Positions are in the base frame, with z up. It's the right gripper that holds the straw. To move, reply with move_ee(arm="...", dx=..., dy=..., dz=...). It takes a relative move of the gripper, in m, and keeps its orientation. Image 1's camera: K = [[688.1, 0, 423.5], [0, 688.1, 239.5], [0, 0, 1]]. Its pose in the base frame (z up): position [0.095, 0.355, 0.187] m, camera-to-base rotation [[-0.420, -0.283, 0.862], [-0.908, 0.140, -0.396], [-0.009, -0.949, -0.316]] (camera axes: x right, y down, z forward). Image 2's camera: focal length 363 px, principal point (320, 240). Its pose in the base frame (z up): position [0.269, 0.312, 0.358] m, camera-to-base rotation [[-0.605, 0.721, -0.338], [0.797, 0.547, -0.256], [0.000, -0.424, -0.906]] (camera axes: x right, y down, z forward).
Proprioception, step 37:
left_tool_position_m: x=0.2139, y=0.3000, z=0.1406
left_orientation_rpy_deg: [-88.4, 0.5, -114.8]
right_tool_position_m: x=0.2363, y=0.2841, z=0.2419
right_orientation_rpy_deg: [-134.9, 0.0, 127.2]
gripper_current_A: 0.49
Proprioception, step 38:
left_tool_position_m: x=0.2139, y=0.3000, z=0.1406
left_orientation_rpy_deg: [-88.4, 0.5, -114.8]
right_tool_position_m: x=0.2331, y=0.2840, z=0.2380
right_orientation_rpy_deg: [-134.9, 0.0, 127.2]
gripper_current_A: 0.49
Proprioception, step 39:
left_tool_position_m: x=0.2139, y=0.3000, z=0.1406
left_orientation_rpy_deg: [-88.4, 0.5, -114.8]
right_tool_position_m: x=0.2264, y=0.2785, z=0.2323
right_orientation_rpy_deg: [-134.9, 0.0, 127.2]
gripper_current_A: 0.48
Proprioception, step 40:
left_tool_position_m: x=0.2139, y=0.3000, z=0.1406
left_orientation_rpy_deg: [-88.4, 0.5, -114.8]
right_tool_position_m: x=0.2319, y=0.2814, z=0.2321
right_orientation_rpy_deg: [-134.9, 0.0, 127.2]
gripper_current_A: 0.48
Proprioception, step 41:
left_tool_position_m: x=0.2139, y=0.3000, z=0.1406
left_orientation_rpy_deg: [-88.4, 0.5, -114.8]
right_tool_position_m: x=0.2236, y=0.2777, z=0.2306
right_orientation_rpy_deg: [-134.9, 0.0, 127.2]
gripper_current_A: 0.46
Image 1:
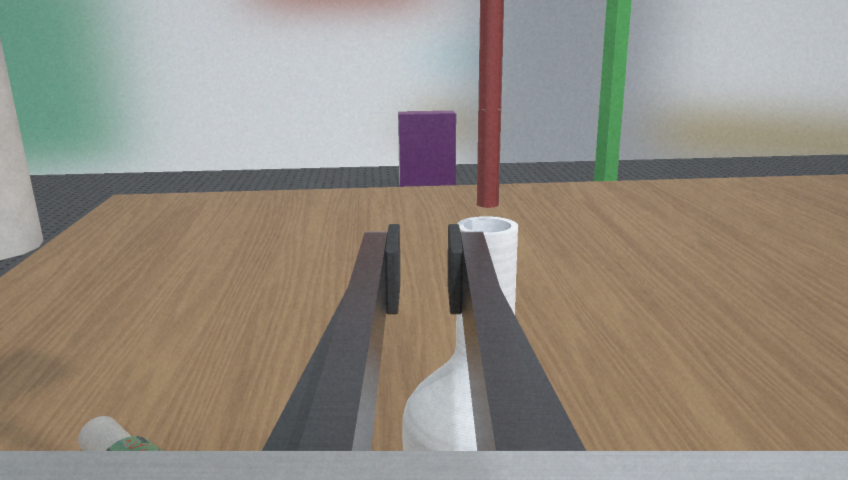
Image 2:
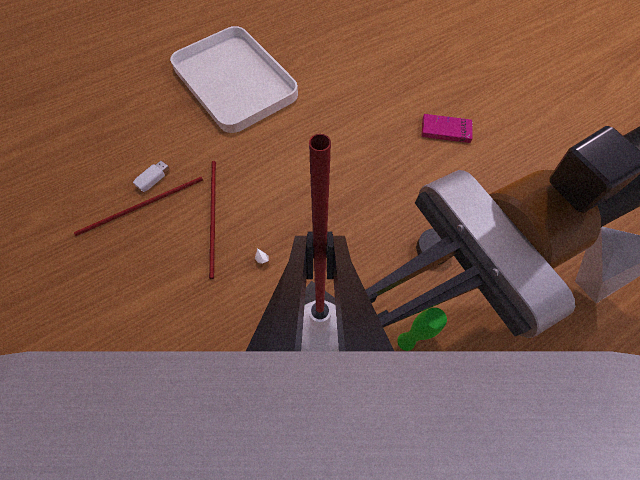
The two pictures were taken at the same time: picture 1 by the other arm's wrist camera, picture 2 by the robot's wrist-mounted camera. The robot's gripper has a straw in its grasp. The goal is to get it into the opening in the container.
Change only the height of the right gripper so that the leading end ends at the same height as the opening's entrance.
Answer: move_ee(arm="right", dx=0.0000, dy=0.0000, dz=-0.0048)
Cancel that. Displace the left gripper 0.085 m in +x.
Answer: move_ee(arm="left", dx=0.0850, dy=0.0000, dz=0.0000)
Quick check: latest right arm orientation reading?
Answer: [-134.9, 0.0, 127.2]
